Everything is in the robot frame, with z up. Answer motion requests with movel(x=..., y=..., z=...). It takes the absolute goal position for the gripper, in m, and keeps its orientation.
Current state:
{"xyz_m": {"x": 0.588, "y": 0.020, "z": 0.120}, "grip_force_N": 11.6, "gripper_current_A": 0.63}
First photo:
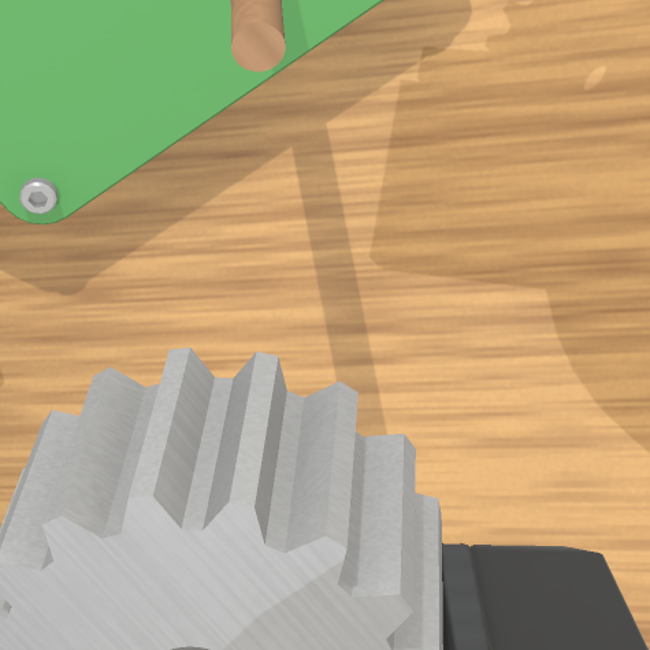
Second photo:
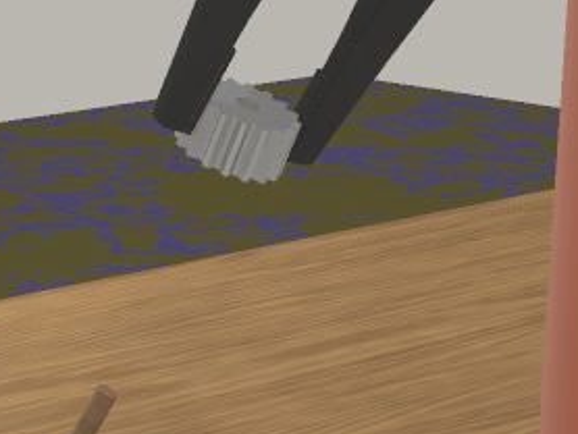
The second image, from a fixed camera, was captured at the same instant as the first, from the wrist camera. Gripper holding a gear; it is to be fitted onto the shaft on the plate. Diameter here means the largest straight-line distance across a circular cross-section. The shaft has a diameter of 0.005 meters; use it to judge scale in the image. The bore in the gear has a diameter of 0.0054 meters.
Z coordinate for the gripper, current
0.120 m
